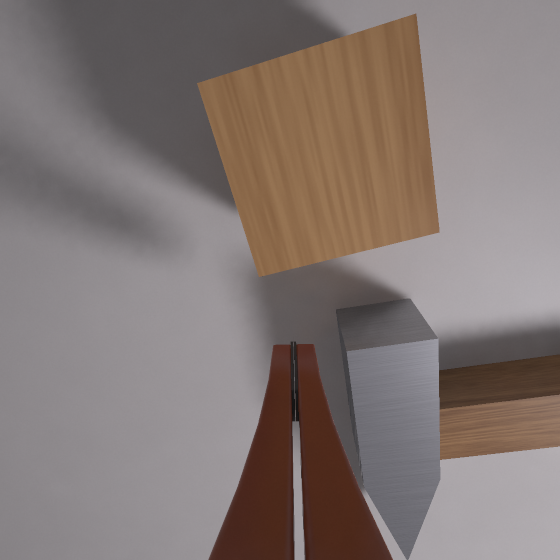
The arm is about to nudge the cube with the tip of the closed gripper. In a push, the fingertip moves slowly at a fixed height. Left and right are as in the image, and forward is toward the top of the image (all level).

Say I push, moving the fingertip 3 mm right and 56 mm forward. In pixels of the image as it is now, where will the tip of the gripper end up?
(308, 182)

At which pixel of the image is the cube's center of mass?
(318, 154)

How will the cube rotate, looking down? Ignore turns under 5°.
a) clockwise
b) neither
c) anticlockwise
a

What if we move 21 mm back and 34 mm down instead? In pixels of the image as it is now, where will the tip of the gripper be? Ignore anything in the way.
(291, 349)

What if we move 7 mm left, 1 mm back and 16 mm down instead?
(275, 331)

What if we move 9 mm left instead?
(267, 355)

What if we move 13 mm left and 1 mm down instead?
(254, 352)

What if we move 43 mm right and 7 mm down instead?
(418, 345)

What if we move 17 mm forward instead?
(294, 310)
